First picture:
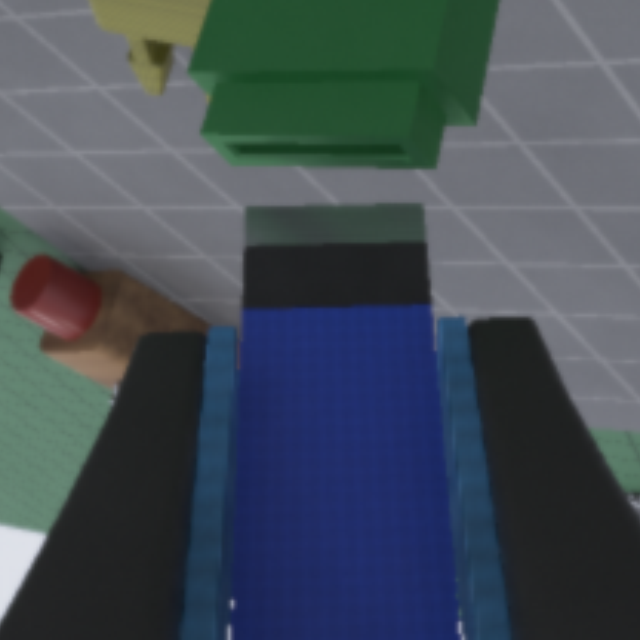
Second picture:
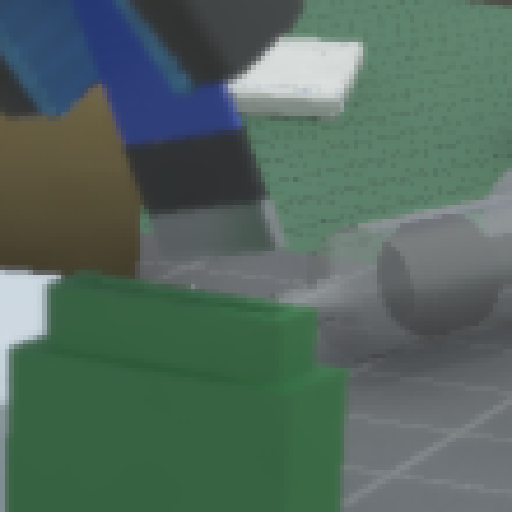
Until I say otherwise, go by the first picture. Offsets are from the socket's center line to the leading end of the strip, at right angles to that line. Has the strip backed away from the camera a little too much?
Yes
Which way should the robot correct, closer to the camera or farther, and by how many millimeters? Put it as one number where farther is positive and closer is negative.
-5.5 mm
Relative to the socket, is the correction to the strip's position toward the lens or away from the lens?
Toward the lens
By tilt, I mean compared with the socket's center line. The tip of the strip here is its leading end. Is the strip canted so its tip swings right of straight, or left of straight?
Left
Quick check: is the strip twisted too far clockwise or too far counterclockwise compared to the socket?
clockwise
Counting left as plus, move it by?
2.9 mm
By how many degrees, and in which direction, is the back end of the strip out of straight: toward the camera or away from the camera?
18°, toward the camera
